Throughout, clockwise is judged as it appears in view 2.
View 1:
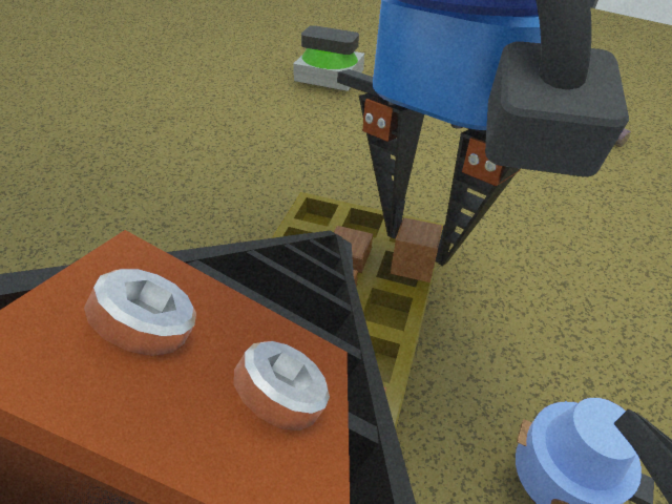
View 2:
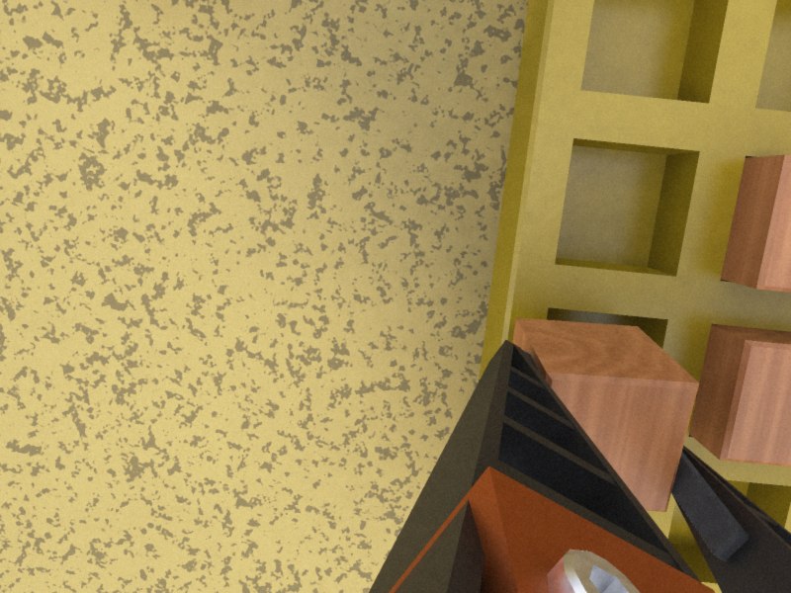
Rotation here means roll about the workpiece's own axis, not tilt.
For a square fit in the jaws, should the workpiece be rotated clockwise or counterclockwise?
clockwise
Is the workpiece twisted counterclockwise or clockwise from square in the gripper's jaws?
counterclockwise
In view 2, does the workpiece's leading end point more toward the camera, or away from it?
away
